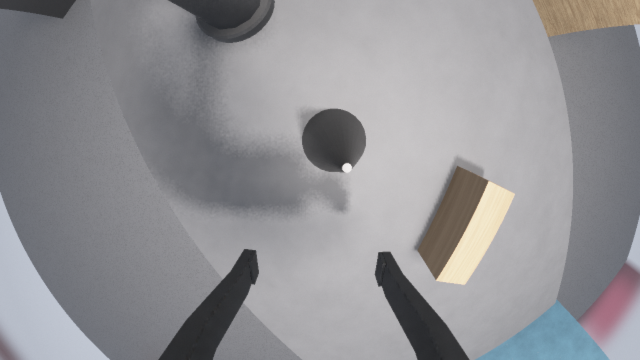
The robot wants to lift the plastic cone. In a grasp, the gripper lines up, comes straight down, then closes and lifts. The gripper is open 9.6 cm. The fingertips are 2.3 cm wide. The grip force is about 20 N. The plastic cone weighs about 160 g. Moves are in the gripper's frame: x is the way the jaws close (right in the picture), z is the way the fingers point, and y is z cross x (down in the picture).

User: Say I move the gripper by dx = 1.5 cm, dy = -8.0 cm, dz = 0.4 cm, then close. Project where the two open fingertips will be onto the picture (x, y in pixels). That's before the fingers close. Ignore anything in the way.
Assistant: (270, 163) and (406, 166)

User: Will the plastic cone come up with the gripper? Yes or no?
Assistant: Yes

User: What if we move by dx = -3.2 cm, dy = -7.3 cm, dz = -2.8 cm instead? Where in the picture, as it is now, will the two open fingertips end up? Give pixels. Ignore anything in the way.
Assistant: (189, 186) and (346, 190)

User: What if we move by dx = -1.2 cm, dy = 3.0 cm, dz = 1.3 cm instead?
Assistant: (251, 278) and (355, 281)

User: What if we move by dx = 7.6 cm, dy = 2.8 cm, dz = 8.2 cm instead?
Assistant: (342, 241) and (419, 239)

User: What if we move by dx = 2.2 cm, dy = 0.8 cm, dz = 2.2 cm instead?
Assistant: (288, 255) and (393, 255)

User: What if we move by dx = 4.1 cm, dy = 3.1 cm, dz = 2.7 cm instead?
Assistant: (309, 272) and (405, 270)

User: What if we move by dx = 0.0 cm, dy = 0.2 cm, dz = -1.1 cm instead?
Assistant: (255, 271) and (378, 273)

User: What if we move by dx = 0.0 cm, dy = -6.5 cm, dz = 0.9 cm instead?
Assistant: (253, 182) and (383, 184)

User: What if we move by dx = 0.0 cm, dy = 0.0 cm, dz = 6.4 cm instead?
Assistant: (271, 225) and (363, 227)
